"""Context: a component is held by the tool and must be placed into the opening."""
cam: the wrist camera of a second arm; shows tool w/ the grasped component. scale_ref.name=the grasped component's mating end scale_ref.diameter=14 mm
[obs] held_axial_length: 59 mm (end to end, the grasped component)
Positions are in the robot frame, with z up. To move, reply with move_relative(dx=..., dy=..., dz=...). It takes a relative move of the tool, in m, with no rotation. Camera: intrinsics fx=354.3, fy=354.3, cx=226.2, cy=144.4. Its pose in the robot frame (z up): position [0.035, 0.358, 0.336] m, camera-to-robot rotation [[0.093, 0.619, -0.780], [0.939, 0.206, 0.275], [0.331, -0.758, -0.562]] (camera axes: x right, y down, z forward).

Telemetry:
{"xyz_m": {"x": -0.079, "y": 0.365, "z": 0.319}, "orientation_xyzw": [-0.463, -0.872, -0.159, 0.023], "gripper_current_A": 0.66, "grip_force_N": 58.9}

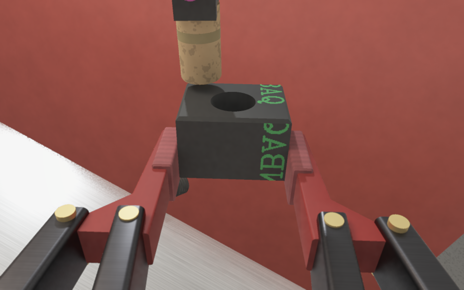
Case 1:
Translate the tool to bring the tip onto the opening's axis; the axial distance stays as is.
move_relative(dx=0.013, dy=0.009, dz=0.004)
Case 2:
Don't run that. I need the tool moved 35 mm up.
move_relative(dx=0.000, dy=0.000, dz=0.035)
